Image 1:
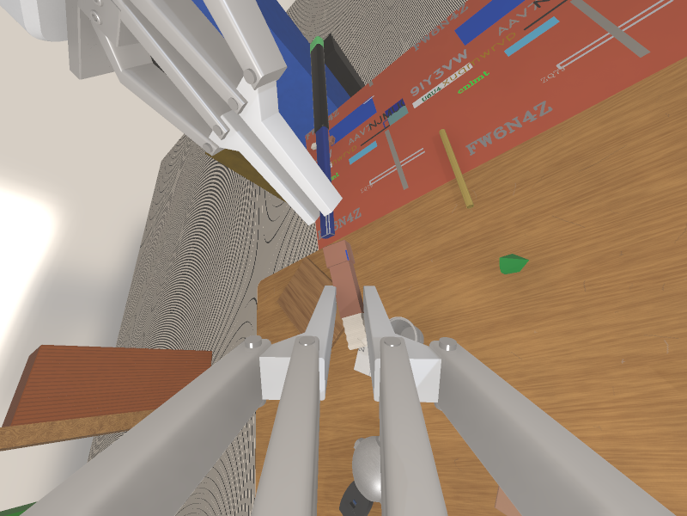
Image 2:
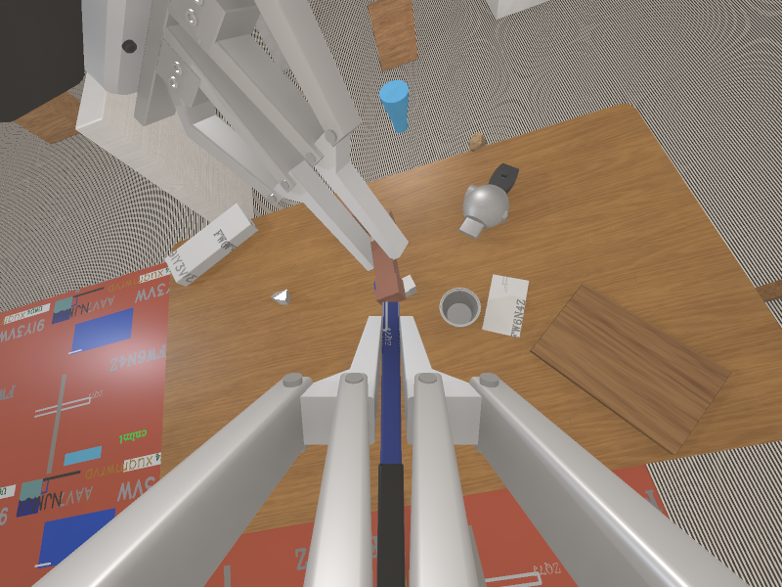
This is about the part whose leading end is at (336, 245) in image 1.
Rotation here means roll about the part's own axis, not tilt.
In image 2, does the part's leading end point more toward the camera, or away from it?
Toward

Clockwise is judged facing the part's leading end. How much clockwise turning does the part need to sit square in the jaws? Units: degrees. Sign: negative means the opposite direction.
-20.8

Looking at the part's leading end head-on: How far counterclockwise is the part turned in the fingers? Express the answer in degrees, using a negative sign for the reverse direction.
-20.8

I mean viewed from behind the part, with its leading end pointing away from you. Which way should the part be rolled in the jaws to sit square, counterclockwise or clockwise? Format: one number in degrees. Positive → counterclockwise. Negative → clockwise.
-20.8
